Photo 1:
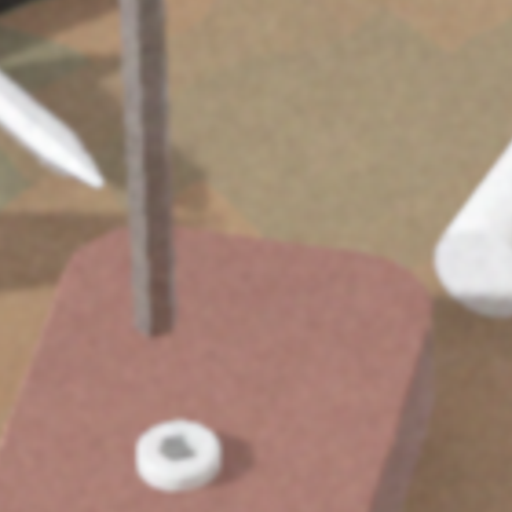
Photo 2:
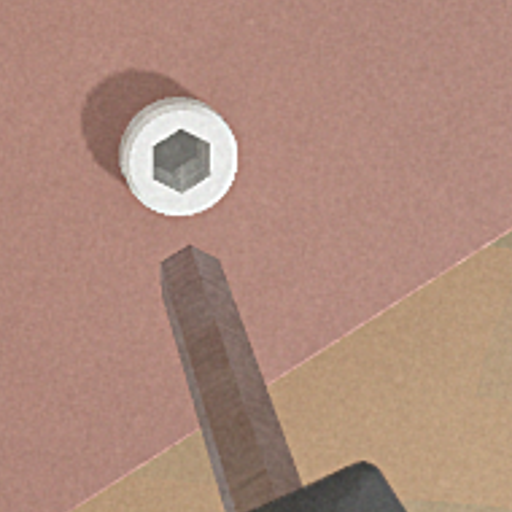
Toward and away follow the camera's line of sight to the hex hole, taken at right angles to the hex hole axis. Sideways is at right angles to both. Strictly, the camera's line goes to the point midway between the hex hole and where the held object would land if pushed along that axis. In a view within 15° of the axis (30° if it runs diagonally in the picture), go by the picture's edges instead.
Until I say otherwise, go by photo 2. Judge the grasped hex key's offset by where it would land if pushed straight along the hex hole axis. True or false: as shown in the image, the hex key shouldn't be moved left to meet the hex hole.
True
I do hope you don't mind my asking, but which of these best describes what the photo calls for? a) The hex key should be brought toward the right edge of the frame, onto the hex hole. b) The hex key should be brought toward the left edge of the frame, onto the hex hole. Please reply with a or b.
a
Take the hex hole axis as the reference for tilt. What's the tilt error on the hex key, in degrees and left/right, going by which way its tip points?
3° right
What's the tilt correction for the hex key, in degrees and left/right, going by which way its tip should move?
3° left
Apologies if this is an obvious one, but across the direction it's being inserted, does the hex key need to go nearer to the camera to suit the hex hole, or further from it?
nearer
